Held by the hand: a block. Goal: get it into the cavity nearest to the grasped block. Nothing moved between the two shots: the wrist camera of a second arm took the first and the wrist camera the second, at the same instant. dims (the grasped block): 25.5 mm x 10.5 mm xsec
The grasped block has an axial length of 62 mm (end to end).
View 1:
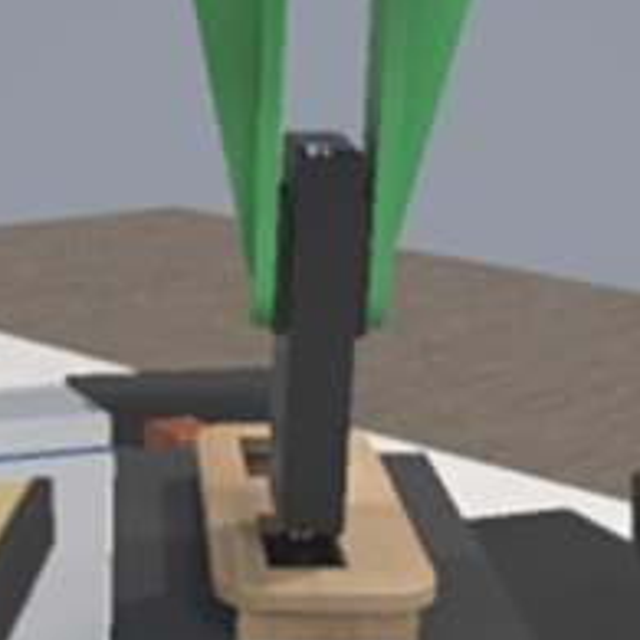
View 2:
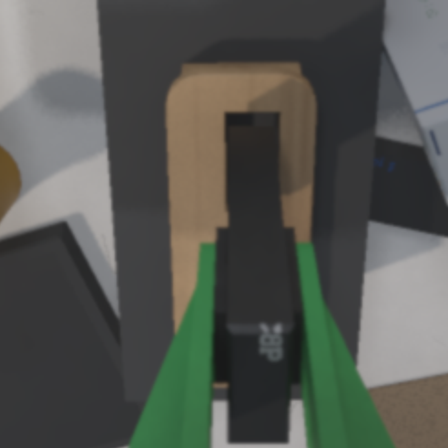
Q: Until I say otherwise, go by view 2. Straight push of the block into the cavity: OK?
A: Yes. It's lined up and straight, so guide it straight in.
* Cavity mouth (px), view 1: [300, 540]
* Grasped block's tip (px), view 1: [304, 513]
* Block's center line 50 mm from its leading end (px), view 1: [318, 215]
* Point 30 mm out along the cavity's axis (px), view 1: [308, 366]
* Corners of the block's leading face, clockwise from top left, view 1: [272, 490], [322, 491], [338, 537], [284, 536]
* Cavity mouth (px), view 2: [252, 163]
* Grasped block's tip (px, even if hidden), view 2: [251, 172]
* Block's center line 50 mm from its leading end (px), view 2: [257, 333]
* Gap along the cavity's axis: 5.1 mm
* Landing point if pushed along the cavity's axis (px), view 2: [250, 160]
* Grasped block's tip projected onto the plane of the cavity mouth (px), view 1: [303, 542]
